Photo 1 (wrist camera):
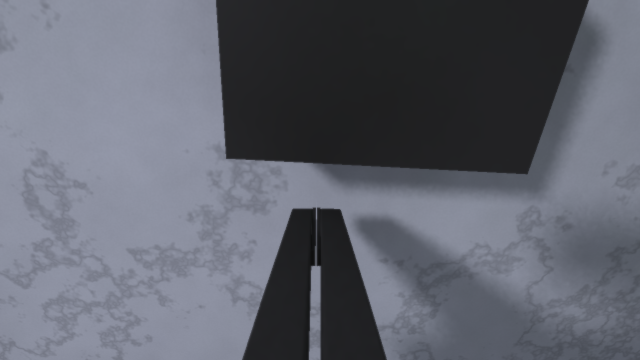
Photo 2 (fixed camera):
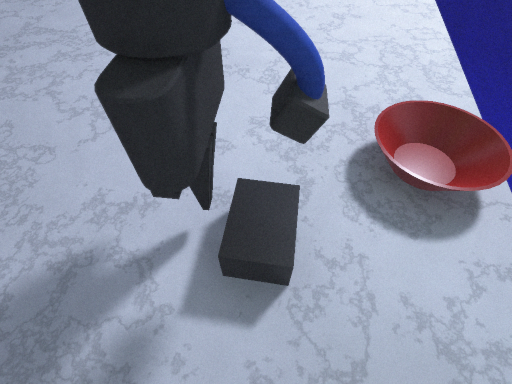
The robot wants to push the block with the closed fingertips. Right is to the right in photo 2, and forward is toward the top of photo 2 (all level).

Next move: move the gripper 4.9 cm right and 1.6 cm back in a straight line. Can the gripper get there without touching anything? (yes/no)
no
